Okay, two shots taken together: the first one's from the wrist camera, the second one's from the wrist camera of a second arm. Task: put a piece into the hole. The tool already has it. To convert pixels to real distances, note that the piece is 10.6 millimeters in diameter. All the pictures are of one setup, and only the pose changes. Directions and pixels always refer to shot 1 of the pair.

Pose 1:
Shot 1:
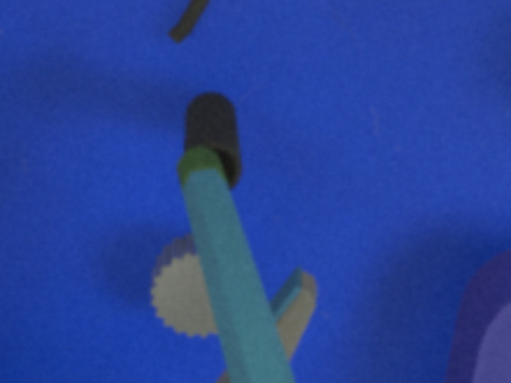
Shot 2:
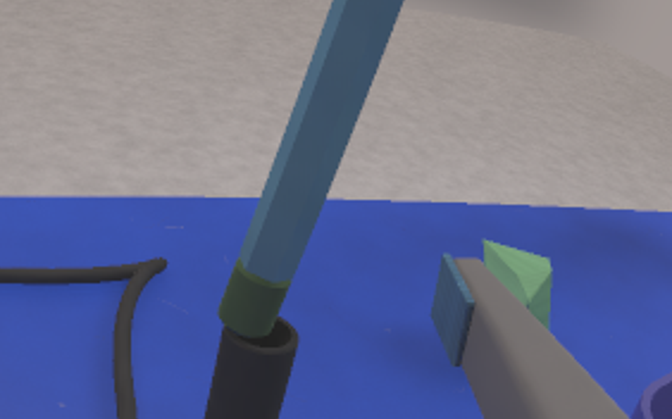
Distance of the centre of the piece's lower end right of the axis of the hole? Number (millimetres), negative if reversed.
-3.5

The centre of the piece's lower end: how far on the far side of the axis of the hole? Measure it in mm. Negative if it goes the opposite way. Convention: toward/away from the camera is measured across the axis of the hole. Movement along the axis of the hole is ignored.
-1.7
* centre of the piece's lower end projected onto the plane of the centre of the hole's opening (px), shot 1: (198, 163)

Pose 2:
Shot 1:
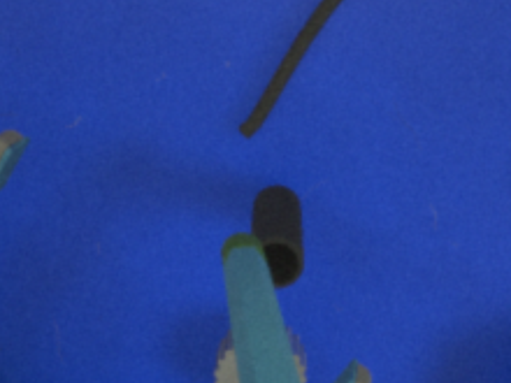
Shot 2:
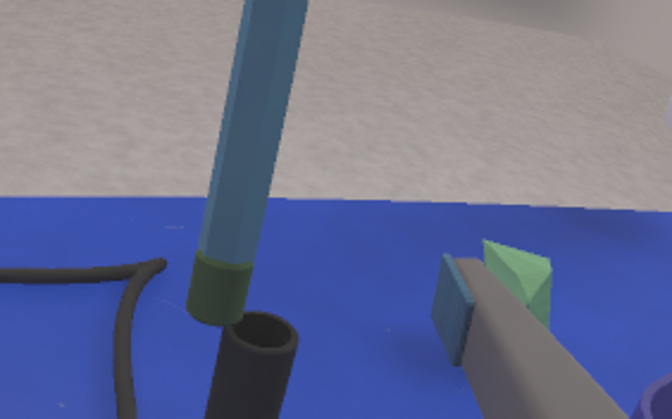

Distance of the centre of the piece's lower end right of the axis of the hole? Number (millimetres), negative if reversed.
-9.0

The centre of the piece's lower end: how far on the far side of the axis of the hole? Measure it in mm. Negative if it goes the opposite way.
-4.0
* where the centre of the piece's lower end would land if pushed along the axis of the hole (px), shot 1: (242, 247)

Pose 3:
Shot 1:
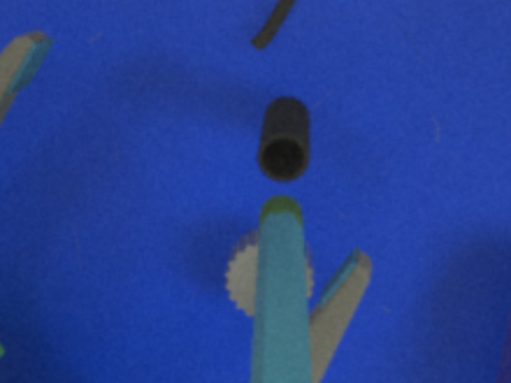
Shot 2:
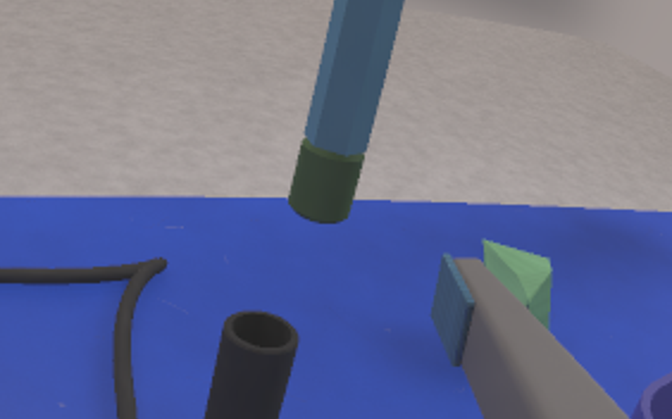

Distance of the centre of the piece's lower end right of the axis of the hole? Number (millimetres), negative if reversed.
0.6

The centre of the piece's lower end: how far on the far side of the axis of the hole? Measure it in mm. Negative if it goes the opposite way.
6.2
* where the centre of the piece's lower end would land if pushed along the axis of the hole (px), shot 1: (283, 179)
